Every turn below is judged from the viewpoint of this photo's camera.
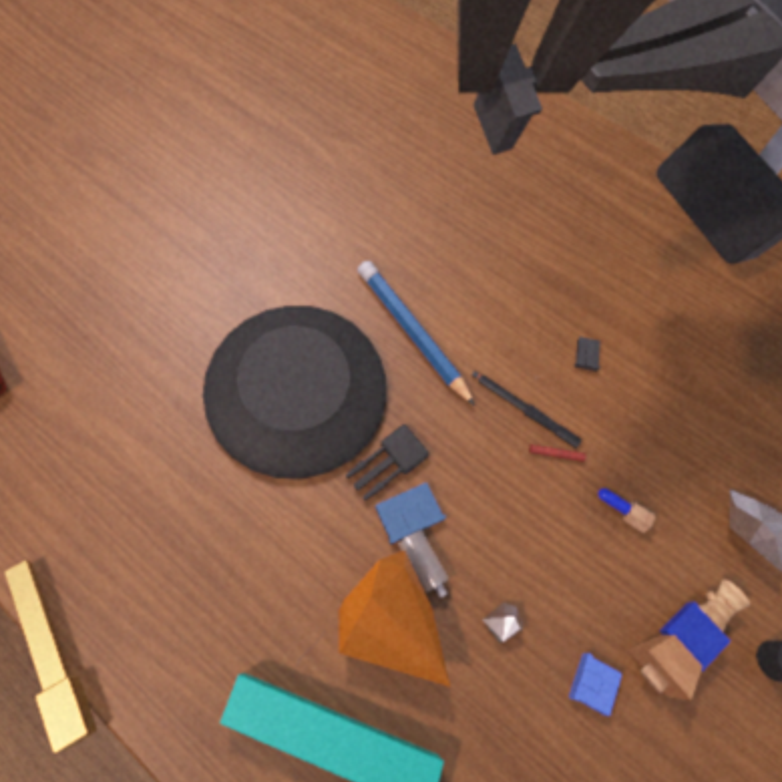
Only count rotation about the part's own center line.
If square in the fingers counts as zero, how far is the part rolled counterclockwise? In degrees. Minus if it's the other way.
18
